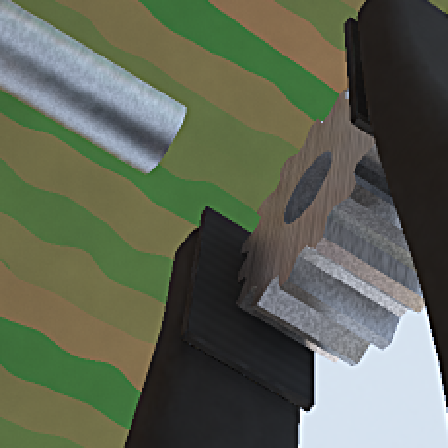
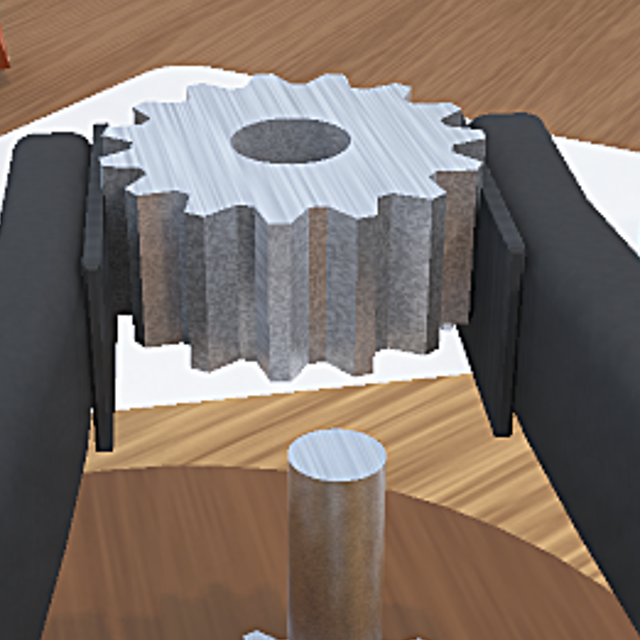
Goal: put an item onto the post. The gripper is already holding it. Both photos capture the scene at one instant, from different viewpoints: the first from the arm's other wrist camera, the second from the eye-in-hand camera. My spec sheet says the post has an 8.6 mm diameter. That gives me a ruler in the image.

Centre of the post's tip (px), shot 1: (164, 140)
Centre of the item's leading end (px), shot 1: (307, 187)
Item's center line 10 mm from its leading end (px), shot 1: (380, 232)
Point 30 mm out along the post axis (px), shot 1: (384, 271)
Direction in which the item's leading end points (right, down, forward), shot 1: [-0.82, -0.53, -0.22]
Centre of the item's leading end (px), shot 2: (290, 286)
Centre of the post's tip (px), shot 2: (336, 454)
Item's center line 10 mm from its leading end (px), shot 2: (290, 176)
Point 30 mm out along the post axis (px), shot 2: (340, 132)
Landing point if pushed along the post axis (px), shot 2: (291, 454)
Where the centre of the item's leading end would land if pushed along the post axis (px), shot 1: (184, 112)

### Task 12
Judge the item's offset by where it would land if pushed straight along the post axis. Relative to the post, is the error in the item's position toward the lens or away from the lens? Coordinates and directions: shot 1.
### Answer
Toward the lens

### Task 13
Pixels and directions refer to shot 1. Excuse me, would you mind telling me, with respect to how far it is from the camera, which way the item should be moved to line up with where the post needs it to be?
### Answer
Farther from the camera

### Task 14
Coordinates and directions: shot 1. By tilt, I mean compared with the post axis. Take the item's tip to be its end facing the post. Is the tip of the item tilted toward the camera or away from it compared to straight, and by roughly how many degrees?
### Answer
Away from the camera, 2°
